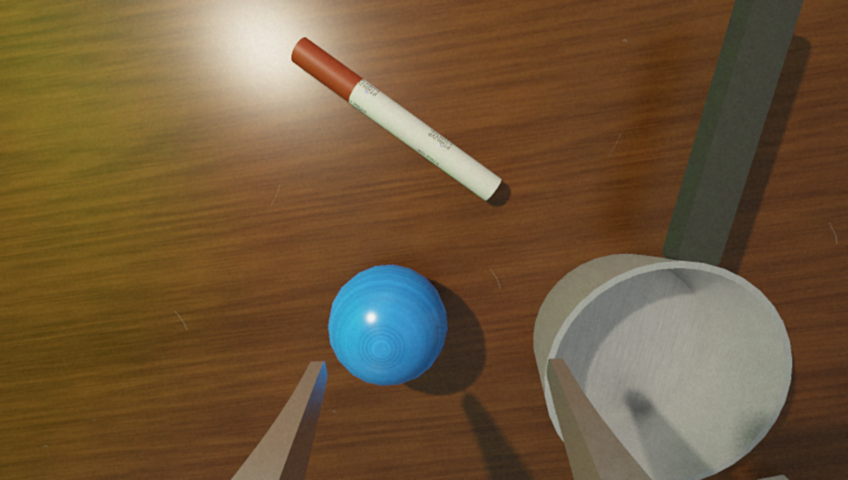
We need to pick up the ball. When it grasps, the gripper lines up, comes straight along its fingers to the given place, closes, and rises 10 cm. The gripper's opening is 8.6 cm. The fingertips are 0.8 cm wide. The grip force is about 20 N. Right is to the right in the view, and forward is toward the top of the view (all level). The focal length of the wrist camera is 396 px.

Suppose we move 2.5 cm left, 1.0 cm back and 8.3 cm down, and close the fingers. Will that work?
Yes.

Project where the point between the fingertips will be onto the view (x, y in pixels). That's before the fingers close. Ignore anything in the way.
[392, 314]
